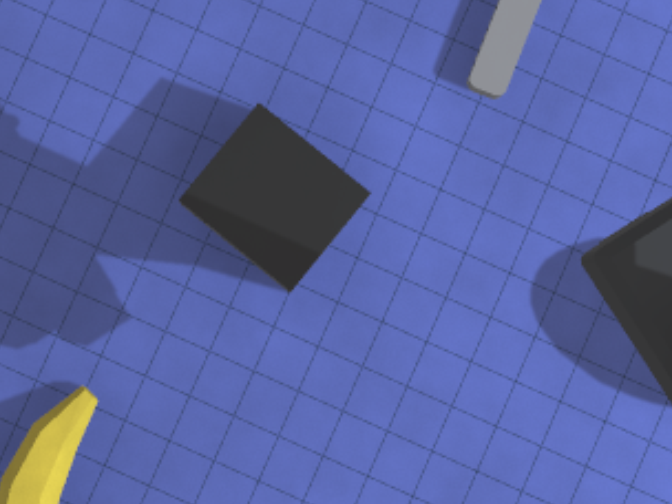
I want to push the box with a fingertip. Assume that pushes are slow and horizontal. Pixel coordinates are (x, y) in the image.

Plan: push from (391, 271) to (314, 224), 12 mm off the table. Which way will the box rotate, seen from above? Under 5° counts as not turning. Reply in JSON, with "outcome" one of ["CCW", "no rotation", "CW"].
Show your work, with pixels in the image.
In the image, it goes mostly left.
The center of mass is at (274, 199).
The push's line passes through the center of mass.
Pushing left, through the center of mass, slides it with almost no turn.
Answer: {"outcome": "no rotation"}
